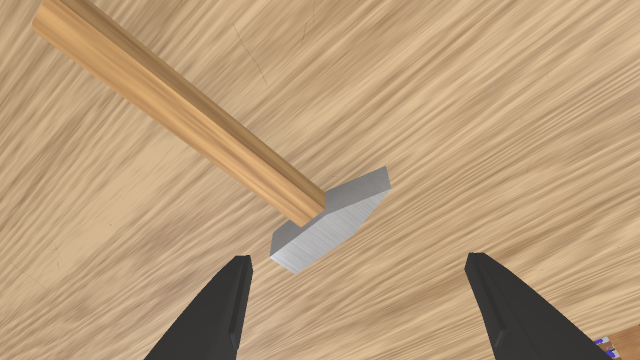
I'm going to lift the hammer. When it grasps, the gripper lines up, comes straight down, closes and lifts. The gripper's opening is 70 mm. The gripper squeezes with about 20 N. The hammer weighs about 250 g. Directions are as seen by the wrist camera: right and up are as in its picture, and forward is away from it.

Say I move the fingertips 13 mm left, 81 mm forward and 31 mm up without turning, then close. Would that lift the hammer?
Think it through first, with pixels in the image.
Open fingertips: (253, 172) and (383, 170)
Their height above the table: 7 mm
Way in: a finger hits the hammer at (389, 190).
Answer: No.

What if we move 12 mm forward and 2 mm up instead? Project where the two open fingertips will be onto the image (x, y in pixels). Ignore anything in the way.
(257, 249) and (453, 246)
